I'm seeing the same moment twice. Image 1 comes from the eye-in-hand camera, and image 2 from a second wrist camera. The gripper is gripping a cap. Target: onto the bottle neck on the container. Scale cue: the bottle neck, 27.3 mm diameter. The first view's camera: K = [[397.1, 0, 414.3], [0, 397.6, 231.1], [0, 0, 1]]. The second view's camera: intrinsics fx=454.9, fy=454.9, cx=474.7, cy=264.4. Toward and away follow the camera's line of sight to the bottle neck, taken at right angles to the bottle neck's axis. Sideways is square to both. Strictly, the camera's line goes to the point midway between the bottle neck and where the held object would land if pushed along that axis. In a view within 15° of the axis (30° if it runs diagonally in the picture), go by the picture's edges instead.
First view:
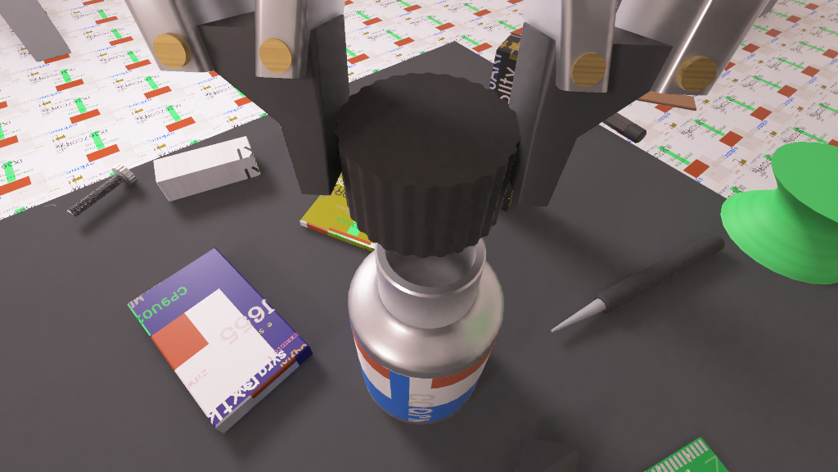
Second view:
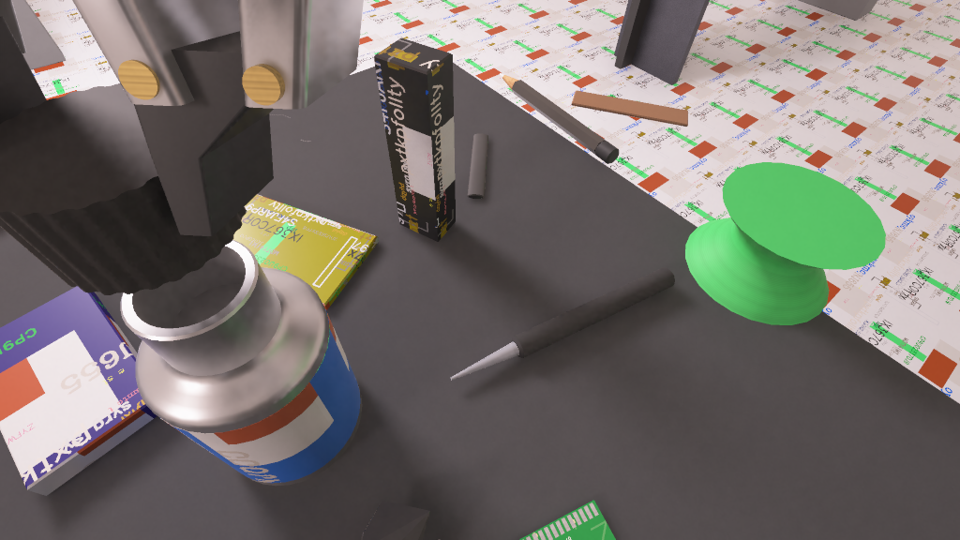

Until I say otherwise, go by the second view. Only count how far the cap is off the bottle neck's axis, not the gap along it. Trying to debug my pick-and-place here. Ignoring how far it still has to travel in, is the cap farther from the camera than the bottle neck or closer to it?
Farther
